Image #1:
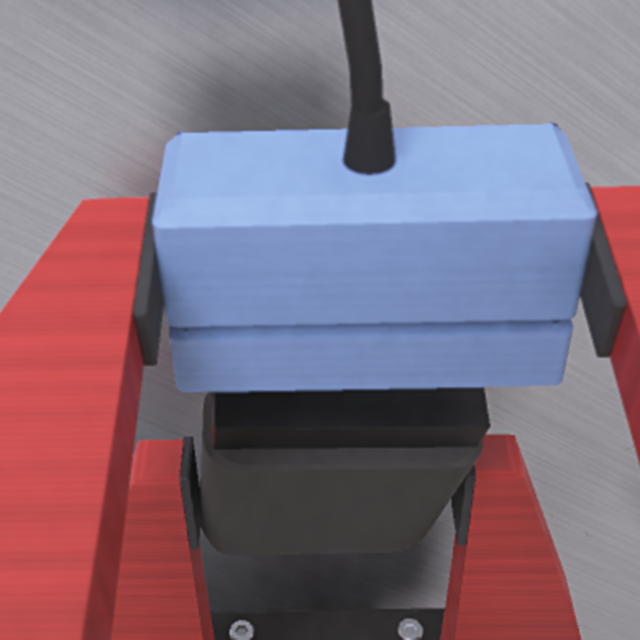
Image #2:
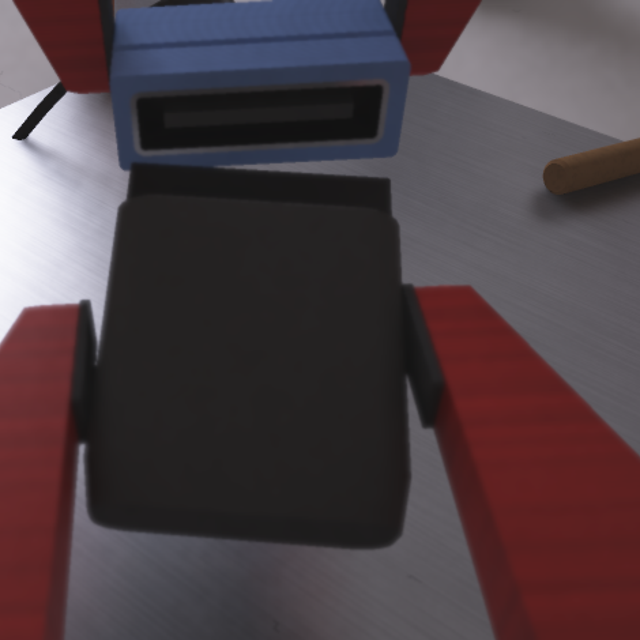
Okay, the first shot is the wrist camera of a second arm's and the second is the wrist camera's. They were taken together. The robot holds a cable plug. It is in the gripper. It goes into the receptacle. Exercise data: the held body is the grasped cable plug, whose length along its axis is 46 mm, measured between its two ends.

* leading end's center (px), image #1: [351, 398]
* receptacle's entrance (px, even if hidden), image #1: [364, 338]
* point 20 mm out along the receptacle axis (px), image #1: [361, 455]
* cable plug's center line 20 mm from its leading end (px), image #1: [331, 458]
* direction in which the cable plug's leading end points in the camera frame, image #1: [0.08, -0.54, -0.84]
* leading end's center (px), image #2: [257, 187]
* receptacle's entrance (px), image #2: [258, 118]
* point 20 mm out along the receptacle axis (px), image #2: [272, 200]
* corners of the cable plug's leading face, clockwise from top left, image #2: [130, 160], [391, 176], [378, 211], [134, 196]
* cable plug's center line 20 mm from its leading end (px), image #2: [251, 318]
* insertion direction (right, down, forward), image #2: [-0.02, -0.70, 0.72]
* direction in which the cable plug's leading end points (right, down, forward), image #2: [0.08, -0.89, 0.45]
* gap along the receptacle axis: 12.8 mm
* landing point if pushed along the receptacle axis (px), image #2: [250, 136]
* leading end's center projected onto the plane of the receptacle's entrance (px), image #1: [352, 321]

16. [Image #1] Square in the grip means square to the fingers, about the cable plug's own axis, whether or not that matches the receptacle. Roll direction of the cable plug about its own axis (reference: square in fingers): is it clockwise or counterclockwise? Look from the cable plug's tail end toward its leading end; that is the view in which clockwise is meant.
clockwise

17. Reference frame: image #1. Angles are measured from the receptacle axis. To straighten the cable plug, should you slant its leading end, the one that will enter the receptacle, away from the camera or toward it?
away

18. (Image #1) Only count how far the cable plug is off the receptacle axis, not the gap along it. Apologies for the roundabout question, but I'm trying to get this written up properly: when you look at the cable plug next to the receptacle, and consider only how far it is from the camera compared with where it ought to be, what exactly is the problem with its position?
It's too far from the camera

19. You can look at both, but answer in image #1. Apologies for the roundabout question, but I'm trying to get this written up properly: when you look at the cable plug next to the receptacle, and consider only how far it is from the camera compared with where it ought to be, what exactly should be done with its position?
Move it closer to the camera

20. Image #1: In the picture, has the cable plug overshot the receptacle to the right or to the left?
It has overshot to the left.

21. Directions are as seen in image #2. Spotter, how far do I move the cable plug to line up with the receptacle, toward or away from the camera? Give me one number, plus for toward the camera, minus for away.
+2.6 mm

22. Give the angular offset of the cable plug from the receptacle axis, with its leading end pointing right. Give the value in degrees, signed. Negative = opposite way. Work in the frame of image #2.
9
